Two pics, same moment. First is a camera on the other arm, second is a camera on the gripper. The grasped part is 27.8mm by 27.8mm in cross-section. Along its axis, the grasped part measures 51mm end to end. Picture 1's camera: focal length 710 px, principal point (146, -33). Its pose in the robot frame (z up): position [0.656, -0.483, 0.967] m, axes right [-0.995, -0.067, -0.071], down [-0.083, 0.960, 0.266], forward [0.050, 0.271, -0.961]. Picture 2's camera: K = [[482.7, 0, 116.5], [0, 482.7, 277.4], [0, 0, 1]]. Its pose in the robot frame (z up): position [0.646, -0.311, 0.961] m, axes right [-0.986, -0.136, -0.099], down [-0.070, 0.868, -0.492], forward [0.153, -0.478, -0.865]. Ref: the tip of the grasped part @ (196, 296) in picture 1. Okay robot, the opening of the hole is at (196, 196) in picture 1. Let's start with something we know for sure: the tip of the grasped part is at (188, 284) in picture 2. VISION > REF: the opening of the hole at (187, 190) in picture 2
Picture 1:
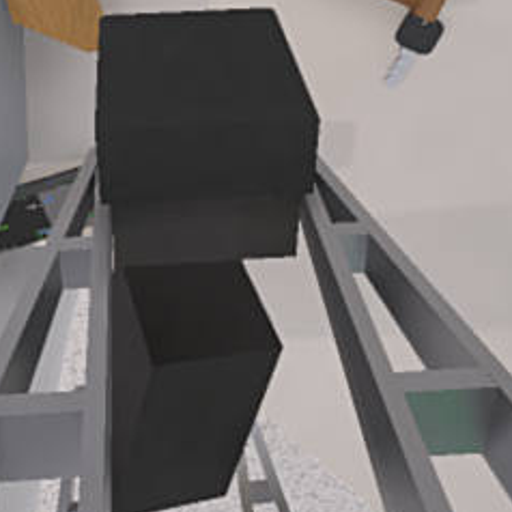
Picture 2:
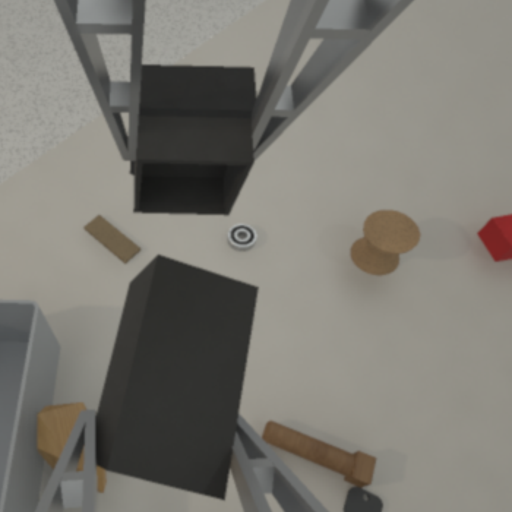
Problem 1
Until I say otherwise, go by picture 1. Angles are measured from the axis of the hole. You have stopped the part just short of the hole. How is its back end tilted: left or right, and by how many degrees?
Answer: Left, 12°
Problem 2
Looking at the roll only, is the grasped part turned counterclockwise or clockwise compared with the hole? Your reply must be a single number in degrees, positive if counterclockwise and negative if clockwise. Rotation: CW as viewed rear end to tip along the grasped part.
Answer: -14
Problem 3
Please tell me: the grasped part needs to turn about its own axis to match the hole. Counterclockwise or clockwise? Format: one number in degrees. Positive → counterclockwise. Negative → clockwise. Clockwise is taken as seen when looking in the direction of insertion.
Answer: +14
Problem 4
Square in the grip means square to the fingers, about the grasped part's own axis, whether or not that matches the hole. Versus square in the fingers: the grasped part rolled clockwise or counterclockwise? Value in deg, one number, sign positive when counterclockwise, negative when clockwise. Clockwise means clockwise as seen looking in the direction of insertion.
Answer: -14
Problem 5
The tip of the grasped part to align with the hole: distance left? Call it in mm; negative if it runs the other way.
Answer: -0.1
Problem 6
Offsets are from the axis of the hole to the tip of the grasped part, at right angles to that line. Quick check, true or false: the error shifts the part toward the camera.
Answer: False
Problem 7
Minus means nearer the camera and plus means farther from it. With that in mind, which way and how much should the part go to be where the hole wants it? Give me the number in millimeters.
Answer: -1.6 mm
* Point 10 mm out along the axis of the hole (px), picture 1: (196, 235)
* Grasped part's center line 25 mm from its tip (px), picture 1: (173, 373)
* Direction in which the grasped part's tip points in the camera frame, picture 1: [0.18, -0.89, -0.42]
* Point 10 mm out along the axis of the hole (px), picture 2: (188, 220)
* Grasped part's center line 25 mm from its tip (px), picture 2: (170, 372)
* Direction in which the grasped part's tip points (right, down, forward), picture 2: [0.24, -0.92, 0.32]
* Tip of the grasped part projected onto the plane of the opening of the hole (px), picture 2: (187, 192)
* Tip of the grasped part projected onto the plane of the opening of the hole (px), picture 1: (196, 190)
